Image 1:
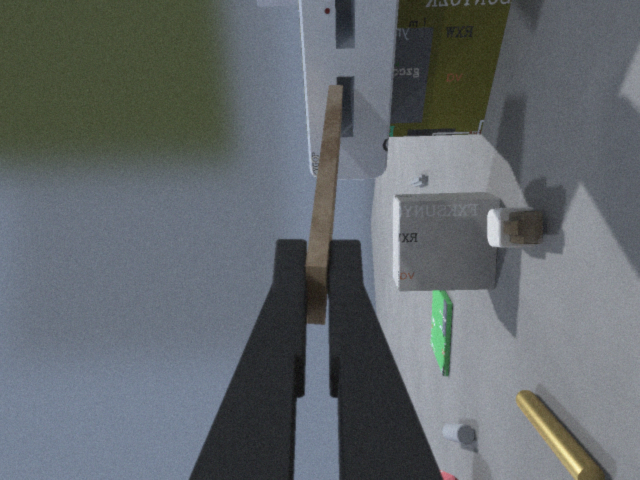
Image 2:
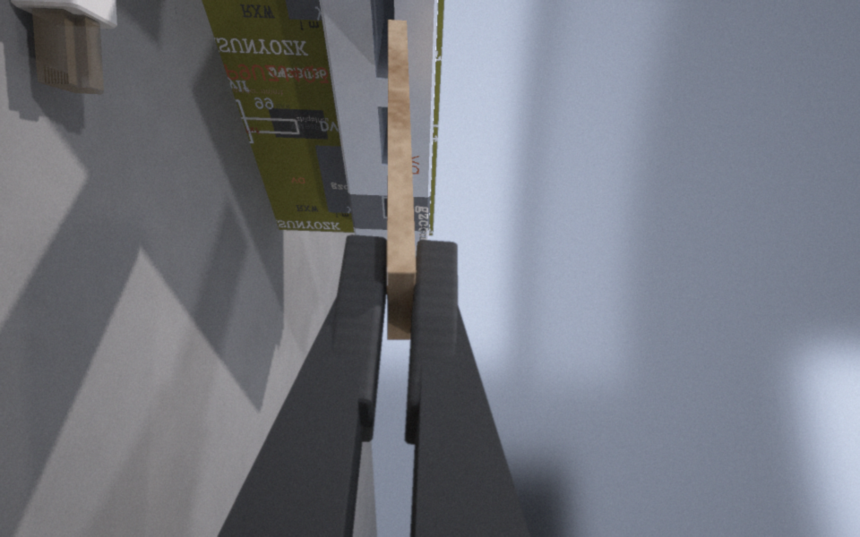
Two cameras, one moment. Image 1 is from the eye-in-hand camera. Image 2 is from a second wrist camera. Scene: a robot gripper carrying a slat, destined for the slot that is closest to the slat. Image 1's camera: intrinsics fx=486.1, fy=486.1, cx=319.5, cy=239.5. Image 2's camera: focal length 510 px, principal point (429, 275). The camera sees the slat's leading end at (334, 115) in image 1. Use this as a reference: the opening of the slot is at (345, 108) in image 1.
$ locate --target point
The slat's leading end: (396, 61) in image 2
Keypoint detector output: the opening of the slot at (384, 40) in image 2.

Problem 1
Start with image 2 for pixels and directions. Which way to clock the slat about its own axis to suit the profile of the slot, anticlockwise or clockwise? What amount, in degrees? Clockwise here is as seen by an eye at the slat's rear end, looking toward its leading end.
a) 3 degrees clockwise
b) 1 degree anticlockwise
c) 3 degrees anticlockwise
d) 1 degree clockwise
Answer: c
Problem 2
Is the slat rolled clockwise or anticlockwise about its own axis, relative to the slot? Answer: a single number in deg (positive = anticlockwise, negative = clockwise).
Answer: -3
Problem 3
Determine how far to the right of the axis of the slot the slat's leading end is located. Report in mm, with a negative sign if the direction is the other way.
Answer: 5
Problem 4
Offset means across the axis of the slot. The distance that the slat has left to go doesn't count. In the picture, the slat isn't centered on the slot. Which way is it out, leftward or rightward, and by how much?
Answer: Rightward, 5 mm
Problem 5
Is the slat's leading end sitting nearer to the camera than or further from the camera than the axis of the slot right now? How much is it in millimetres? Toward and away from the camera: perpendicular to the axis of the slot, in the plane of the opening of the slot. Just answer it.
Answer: 1 mm further
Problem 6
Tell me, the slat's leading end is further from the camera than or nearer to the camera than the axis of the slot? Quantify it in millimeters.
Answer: 1 mm further
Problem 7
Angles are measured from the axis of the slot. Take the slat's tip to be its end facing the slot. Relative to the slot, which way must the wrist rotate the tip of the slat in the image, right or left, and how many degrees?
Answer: Right, 4 degrees
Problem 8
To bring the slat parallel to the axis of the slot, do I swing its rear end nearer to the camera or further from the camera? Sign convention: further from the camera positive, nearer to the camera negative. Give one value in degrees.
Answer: 2
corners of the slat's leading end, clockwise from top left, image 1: (328, 84), (342, 85), (340, 142), (327, 142)
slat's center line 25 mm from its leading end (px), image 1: (331, 152)
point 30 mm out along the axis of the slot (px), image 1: (348, 151)
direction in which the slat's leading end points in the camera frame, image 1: [0.08, -0.72, 0.69]
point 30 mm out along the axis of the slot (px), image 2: (375, 99)
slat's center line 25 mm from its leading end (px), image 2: (397, 112)
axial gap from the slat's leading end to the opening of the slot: 8 mm
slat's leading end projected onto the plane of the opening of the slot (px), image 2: (398, 46)
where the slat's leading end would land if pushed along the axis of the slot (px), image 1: (334, 104)
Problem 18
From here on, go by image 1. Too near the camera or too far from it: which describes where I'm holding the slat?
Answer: Too near the camera.
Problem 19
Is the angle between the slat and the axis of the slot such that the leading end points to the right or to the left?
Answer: right
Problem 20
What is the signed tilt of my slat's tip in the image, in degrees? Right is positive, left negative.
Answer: 4°
